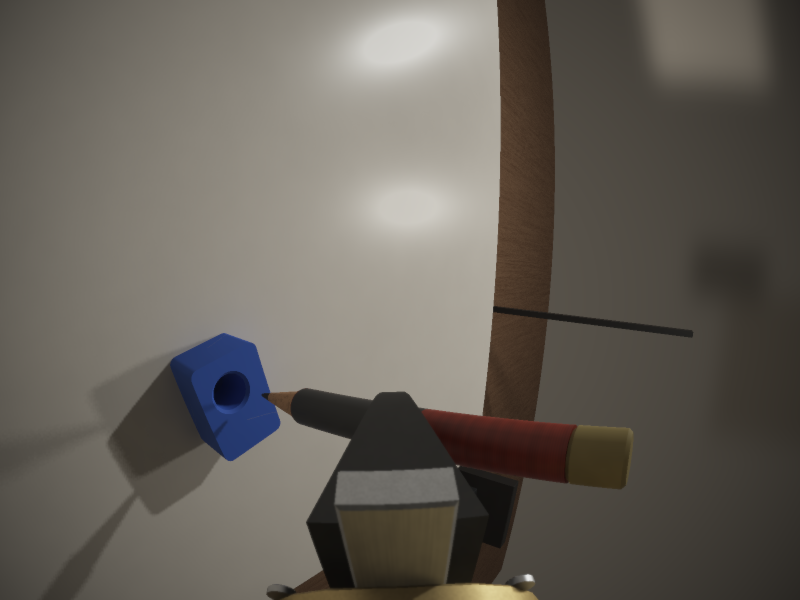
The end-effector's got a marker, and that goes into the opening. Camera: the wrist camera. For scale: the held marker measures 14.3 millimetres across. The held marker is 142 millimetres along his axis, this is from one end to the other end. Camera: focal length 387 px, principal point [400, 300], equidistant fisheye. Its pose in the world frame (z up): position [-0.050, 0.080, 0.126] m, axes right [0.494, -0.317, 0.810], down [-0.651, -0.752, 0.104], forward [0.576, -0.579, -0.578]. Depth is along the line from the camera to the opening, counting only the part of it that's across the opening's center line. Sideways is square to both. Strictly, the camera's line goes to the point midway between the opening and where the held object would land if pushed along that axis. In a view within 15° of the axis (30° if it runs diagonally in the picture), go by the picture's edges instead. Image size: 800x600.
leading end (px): [262, 394]
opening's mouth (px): [231, 392]
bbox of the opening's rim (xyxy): [214, 374, 247, 410]
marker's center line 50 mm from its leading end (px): [339, 414]
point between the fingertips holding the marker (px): [393, 422]
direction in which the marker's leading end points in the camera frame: [-0.79, 0.04, 0.62]
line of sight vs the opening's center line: 35°
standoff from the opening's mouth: 10 mm
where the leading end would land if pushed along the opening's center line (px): [250, 388]
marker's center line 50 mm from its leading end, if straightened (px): [344, 432]
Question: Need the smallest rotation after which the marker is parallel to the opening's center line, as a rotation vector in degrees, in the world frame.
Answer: [8, -3, 0]
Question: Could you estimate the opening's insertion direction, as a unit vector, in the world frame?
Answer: [0.00, 0.00, -1.00]
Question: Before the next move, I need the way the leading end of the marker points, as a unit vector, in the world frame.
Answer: [-0.06, -0.14, -0.99]
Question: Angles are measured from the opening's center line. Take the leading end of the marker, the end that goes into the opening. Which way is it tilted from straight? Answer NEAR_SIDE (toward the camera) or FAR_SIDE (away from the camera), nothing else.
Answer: FAR_SIDE
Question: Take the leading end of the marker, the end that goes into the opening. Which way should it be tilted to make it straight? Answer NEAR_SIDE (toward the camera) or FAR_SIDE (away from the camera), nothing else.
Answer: NEAR_SIDE
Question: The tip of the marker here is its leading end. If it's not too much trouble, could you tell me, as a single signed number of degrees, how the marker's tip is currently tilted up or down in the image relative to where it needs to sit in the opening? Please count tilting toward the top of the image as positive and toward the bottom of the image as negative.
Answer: -6°
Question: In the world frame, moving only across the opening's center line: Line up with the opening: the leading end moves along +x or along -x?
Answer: -x
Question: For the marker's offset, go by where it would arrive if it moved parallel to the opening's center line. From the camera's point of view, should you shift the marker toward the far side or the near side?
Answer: The near side
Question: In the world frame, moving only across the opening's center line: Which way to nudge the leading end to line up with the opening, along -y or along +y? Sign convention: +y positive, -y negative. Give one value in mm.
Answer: 7
